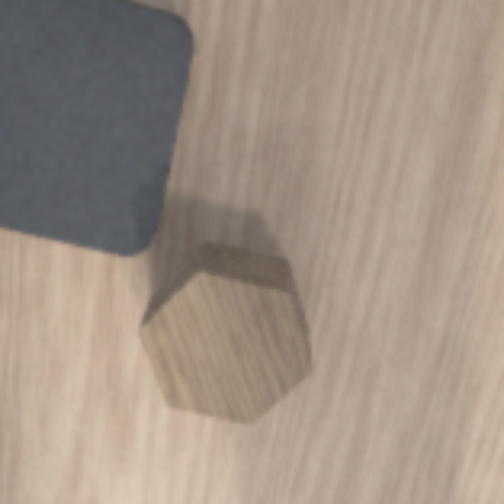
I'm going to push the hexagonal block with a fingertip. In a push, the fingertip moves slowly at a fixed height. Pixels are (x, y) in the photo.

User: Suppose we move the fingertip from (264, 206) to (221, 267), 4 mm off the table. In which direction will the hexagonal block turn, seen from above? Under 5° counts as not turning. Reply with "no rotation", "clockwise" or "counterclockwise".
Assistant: counterclockwise
